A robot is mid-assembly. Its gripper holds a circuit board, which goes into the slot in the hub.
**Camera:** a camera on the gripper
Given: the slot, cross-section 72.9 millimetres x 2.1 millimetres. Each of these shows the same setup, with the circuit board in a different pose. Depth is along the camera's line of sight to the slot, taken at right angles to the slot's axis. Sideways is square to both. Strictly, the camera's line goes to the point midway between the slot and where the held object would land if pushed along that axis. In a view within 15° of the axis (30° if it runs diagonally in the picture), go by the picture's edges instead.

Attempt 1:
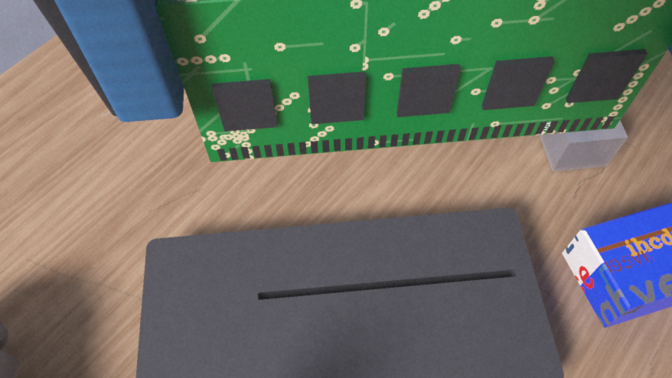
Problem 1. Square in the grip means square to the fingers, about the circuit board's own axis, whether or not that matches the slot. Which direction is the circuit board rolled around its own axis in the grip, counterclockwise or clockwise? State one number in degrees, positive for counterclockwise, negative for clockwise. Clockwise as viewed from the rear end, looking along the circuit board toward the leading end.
0
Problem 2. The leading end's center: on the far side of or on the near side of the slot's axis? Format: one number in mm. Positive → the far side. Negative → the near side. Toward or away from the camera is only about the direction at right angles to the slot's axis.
0.0
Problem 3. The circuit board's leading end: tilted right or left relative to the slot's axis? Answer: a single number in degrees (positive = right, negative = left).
0
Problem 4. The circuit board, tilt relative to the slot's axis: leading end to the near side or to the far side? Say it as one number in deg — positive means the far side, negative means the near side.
0
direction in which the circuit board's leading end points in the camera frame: [0.02, 0.51, 0.86]

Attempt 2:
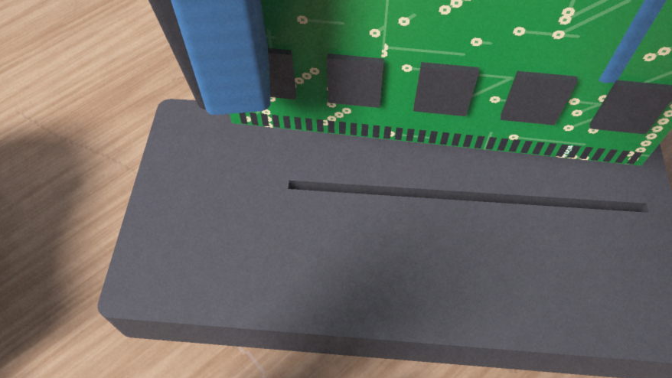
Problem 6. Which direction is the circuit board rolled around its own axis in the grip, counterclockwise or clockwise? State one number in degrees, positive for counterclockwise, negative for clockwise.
-13
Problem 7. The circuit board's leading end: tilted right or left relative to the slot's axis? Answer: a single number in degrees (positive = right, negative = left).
0
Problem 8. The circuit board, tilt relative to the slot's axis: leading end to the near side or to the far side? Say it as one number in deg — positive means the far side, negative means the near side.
0
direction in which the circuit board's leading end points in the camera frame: [0.02, 0.51, 0.86]

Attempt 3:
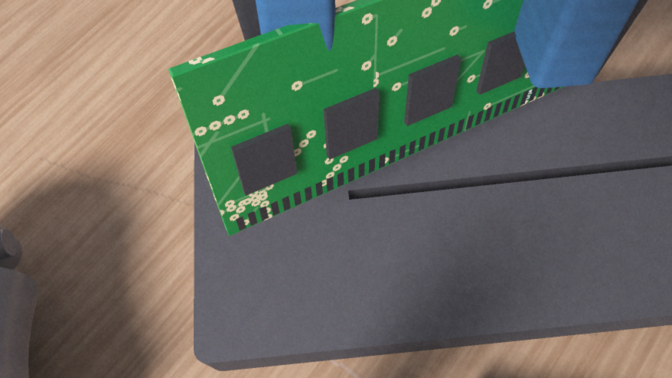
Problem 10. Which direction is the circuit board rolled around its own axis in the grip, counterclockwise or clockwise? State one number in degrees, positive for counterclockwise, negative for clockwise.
+22
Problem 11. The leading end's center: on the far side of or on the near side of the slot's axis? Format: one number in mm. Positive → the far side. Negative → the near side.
-12.7
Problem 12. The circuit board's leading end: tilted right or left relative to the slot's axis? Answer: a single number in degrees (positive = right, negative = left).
+4
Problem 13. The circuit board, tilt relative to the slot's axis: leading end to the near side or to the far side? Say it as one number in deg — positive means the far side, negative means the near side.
-10
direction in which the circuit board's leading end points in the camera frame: [0.04, 0.57, 0.82]

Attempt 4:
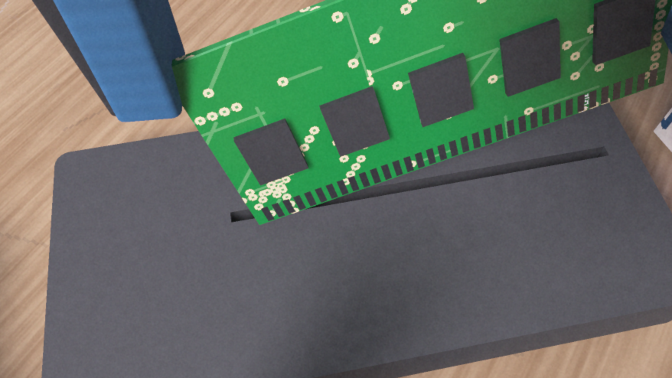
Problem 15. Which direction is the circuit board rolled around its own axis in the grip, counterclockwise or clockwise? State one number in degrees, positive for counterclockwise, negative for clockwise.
+5
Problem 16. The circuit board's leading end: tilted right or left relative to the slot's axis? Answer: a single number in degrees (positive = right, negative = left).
+19
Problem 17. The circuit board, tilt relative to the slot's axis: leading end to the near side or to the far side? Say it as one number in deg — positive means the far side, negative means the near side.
-6
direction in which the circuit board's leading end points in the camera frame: [0.30, 0.64, 0.71]

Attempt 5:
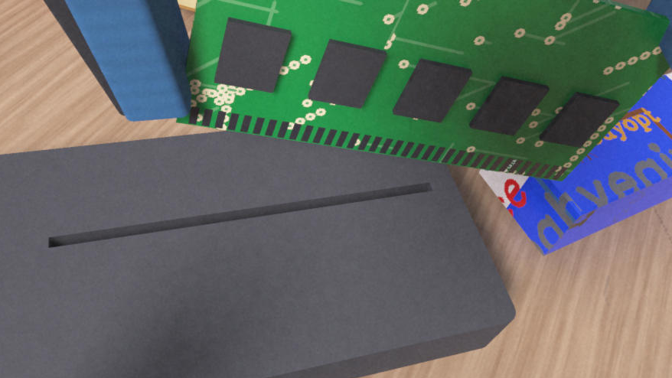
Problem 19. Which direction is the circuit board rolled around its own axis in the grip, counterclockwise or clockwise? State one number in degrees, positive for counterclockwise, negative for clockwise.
+2
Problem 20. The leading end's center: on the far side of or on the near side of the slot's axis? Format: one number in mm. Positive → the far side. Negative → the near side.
+7.0
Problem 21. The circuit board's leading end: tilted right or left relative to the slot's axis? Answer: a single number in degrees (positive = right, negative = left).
-9
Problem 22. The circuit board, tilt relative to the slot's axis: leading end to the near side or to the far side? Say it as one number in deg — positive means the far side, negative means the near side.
-7
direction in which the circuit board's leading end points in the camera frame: [-0.32, 0.63, 0.71]

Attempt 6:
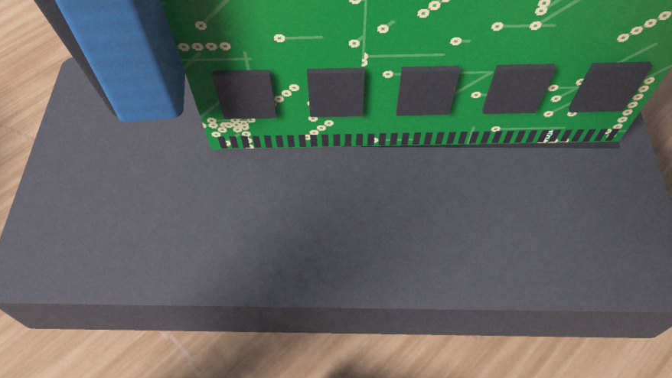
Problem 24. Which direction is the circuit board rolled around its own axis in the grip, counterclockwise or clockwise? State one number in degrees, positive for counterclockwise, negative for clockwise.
-4
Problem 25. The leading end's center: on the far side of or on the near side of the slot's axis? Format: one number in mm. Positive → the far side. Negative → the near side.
-0.1
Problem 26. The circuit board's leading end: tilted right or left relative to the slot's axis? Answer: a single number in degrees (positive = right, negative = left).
0
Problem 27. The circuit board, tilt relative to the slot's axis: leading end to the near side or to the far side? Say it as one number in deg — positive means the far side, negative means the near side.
+1
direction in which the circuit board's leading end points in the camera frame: [0.02, 0.51, 0.86]

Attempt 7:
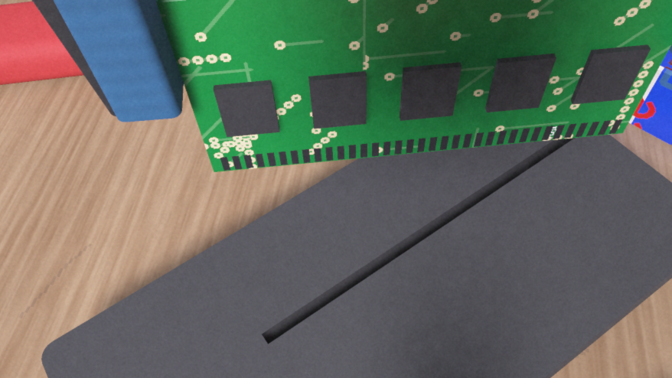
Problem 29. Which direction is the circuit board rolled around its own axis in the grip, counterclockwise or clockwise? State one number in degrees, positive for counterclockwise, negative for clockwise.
0
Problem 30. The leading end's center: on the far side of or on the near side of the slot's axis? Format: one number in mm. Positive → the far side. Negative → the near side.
+8.3
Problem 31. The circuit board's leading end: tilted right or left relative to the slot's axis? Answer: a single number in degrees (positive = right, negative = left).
0
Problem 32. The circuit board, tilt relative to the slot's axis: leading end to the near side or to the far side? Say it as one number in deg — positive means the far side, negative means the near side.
-2
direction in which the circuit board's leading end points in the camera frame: [0.05, 0.58, 0.81]

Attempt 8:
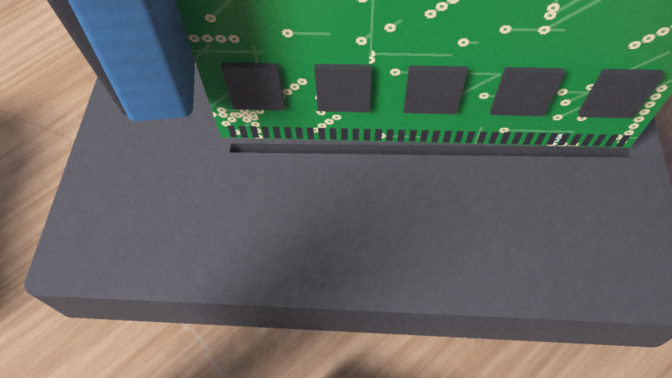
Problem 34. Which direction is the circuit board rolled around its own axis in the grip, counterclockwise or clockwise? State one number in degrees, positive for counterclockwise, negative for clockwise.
-8
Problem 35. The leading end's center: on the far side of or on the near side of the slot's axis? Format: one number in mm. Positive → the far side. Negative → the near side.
-0.2
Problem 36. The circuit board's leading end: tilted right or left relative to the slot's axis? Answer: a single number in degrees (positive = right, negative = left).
-4
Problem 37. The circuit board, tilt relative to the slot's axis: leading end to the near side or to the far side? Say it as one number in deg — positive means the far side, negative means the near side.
0
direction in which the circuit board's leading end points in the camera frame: [0.03, 0.48, 0.87]
